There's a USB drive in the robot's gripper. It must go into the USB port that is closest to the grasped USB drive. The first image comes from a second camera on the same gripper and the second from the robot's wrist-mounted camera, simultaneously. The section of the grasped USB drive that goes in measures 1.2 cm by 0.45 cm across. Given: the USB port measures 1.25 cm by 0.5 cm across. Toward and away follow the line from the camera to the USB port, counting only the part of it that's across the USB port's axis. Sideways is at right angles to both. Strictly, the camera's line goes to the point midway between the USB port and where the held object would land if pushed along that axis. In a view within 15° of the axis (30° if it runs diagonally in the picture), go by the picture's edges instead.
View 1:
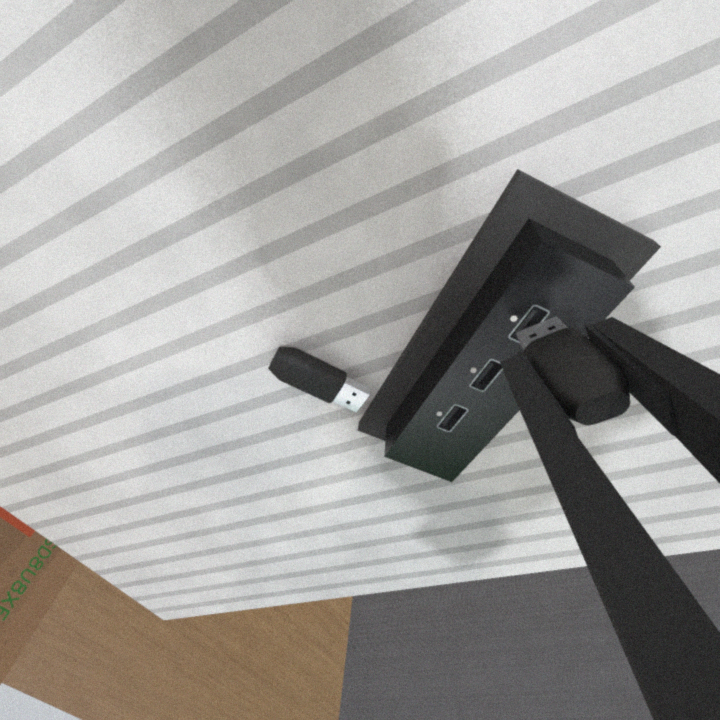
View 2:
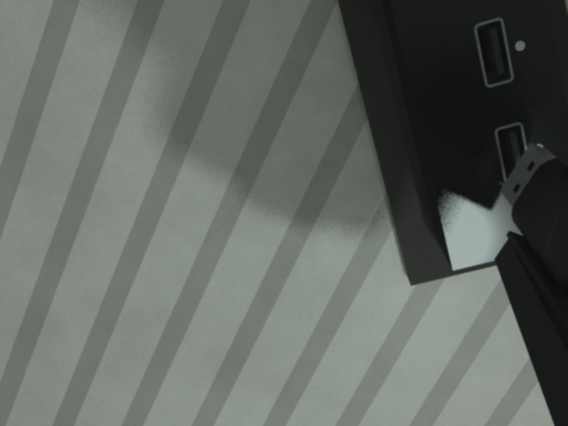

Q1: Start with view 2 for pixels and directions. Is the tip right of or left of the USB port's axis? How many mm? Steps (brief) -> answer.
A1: Tip at (523, 170), USB port at (513, 154)
Gap along the axis ≈ 6.2 mm
Pushed straight in, it lands at (514, 164)
Its miss has a component of 2.2 px right
Scale that way ≈ 4.62 px/mm
Offset = 2.2 / 4.62 = 0.5 mm
Answer: right, 0.5 mm

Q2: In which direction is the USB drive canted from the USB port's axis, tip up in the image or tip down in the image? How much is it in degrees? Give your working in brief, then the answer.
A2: Tip at (523, 170)
20 mm back along its center line: (561, 212)
If it were straight, that would be at (558, 195)
The difference has a component of 18.5 px down in the image
At about 5.35 px/mm, that's 18.5 / 5.35 = 3.5 mm
Its rear end leans asin(3.5 / 20) = 10° that way, so its tip points up in the image
Answer: up, 10°

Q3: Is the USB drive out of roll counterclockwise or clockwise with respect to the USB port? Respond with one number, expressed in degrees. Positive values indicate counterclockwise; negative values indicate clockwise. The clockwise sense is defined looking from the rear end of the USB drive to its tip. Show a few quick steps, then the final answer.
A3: Across its tip, its midline runs from (508, 194) to (539, 145)
Matched to the USB port, that would run from (526, 195) to (520, 144)
So it's rolled about 39° clockwise
Answer: -39

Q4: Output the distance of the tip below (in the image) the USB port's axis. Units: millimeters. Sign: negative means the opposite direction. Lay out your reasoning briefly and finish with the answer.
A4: Tip at (523, 170), USB port at (513, 154)
Gap along the axis ≈ 6.2 mm
Pushed straight in, it lands at (514, 164)
Its miss has a component of 9.8 px down in the image
Scale that way ≈ 4.48 px/mm
Offset = 9.8 / 4.48 = 2.2 mm
Answer: 2.2

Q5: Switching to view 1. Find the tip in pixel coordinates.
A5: (538, 330)

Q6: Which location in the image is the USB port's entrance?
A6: (528, 324)

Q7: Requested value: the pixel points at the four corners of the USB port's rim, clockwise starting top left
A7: (534, 305), (548, 312), (523, 343), (509, 336)

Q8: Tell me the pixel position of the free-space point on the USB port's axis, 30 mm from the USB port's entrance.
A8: (552, 387)

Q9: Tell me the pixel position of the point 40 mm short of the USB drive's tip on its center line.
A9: (599, 405)

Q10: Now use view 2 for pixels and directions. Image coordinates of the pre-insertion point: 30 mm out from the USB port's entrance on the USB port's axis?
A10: (565, 188)

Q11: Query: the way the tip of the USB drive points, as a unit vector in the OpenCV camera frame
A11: [0.01, -0.45, 0.89]

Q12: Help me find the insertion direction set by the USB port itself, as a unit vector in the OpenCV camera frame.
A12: [0.06, -0.29, 0.96]

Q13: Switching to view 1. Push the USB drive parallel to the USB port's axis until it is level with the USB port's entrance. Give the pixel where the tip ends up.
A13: (533, 319)

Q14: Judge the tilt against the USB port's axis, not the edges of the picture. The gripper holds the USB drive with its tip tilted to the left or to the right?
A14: The tip is tilted to the left.

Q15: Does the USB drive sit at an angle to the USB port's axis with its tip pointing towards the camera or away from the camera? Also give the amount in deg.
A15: away, 7°
